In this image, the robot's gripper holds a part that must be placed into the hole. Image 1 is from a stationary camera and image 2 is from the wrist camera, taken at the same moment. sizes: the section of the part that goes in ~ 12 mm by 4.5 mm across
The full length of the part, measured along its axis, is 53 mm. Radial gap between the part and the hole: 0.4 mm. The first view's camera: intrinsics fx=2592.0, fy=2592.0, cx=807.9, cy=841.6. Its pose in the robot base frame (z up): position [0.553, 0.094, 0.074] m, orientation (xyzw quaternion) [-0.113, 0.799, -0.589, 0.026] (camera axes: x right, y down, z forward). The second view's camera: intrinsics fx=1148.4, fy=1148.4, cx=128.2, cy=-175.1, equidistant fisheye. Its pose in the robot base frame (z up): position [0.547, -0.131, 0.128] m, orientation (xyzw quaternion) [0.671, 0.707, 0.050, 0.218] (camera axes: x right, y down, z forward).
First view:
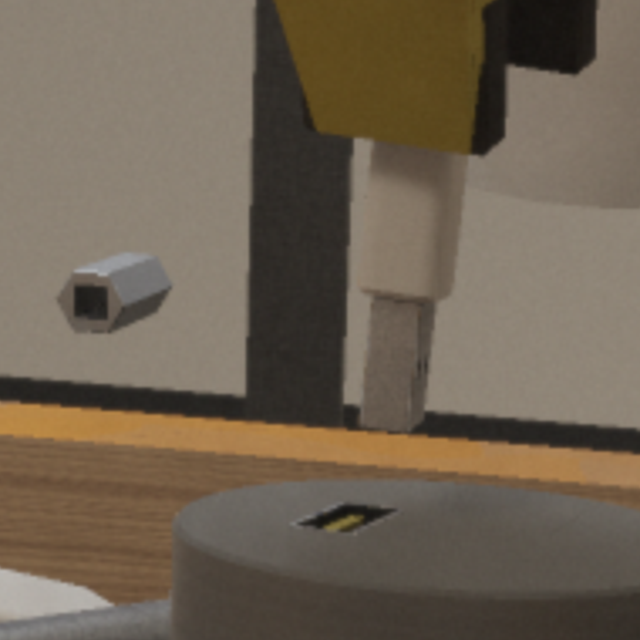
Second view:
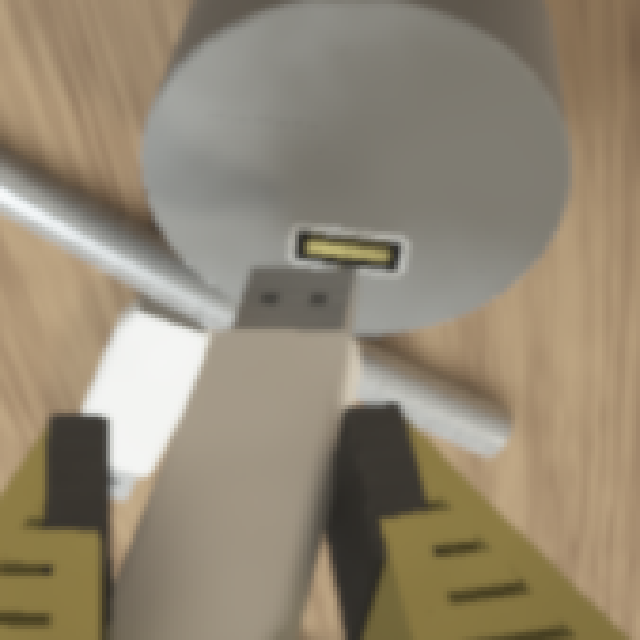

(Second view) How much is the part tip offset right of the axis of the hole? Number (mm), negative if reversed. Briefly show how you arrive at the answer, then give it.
Tip at [306, 280], hole at [348, 250]
Gap along the axis ≈ 8.3 mm
Pushed straight in, it lands at [314, 232]
Its miss has a component of 36.0 px left
Scale that way ≈ 8.46 px/mm
Offset = 36.0 / 8.46 = 4.3 mm
=> -4.3

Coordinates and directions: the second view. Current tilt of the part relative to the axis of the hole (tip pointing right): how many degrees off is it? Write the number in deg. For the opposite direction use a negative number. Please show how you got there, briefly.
Tip at [306, 280]
30 mm back along its center line: [246, 482]
If it were straight, that would be at [264, 494]
The difference has a component of 19.4 px left
At about 10.85 px/mm, that's 19.4 / 10.85 = 1.8 mm
Its rear end leans asin(1.8 / 30) = 3° that way, so its tip points right
=> 3

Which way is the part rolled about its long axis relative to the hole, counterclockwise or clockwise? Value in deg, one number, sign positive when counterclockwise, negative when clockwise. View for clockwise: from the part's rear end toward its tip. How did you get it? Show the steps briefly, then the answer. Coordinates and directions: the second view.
Across its tip, its midline runs from [254, 280] to [359, 280]
Matched to the hole, that would run from [253, 271] to [358, 289]
So it's rolled about 13° counterclockwise
=> 13

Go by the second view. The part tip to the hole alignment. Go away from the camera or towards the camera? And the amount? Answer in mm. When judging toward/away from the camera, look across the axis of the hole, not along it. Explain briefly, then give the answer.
The second view: tip at [306, 280], hole at [348, 250]
The first view: tip at [391, 425], hole at [347, 517]
Let g be the gap along the axis, d the offset away from the second view's camera, and s the offset to the right in the second view
s ≈ -4.3 mm
In the second view it looks 3.9 mm out along the axis: 0.68 g + 0.74 d + 0.02 s = 3.9
In the first view it looks 8.8 mm out along the axis: 0.98 g + 0.07 d - 0.18 s = 8.8
Solving: g = 8.4 mm, d = -2.3 mm
=> Away, 2.3 mm

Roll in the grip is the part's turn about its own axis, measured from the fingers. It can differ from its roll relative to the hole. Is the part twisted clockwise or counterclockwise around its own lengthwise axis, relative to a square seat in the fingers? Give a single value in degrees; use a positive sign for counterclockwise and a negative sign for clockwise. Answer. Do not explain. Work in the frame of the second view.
13

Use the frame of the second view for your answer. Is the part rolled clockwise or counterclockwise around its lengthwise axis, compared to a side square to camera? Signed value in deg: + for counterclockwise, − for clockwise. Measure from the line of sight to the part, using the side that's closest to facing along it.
19

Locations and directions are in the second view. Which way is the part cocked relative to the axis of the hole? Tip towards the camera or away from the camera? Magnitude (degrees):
Away, 3°

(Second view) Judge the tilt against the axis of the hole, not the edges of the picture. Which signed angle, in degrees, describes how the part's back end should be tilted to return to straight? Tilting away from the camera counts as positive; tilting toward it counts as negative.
+3°
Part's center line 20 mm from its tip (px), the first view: [415, 205]
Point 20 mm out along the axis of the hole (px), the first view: [356, 298]
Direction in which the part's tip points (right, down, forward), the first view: [-0.15, 0.96, 0.26]
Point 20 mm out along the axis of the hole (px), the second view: [330, 375]
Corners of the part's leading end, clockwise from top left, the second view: [251, 265], [357, 265], [361, 295], [256, 295]
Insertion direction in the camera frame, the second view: [0.24, -0.36, 0.90]
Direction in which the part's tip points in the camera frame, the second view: [0.30, -0.31, 0.90]
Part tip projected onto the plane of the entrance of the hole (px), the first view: [387, 513]
